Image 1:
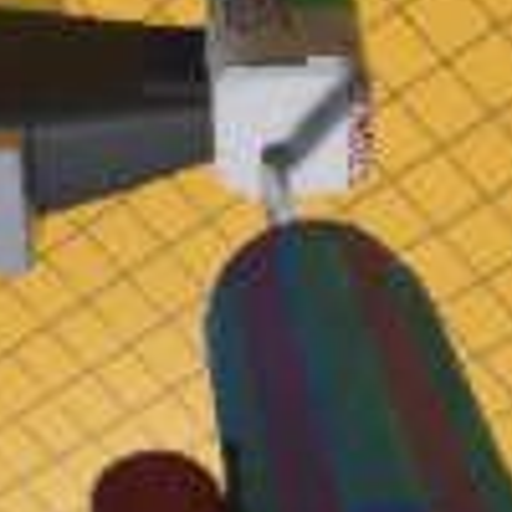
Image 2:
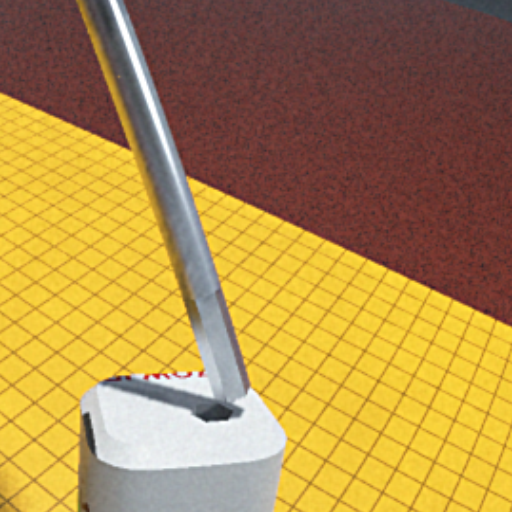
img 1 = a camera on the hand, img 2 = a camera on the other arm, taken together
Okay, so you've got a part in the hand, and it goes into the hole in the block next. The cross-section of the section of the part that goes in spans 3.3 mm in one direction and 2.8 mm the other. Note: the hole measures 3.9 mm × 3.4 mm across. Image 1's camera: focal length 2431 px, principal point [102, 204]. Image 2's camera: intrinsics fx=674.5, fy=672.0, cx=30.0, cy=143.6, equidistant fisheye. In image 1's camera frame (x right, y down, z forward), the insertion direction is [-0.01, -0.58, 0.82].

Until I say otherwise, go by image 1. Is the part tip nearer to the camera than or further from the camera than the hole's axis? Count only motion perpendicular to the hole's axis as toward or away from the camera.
Further
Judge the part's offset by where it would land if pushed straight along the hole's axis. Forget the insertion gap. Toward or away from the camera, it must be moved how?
Toward the camera
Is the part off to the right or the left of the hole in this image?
The left
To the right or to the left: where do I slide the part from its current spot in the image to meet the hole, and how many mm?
To the right, 0.7 mm
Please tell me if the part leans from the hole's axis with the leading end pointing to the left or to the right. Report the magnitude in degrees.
2 deg left
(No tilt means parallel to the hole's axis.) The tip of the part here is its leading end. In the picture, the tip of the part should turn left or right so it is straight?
right
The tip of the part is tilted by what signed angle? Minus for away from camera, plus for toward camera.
-20°
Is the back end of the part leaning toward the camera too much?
Yes
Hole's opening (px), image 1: [276, 156]
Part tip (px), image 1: [272, 179]
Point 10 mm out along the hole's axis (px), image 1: [283, 213]
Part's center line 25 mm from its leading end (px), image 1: [291, 247]
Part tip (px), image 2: [233, 393]
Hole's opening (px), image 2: [212, 412]
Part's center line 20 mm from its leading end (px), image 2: [162, 172]
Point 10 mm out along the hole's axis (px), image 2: [221, 303]
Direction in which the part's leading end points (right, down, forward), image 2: [0.35, 0.94, 0.07]
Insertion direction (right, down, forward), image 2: [0.00, 1.00, 0.09]
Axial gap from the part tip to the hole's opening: 2.0 mm
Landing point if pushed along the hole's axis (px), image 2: [231, 414]
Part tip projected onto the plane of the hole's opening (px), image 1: [271, 168]
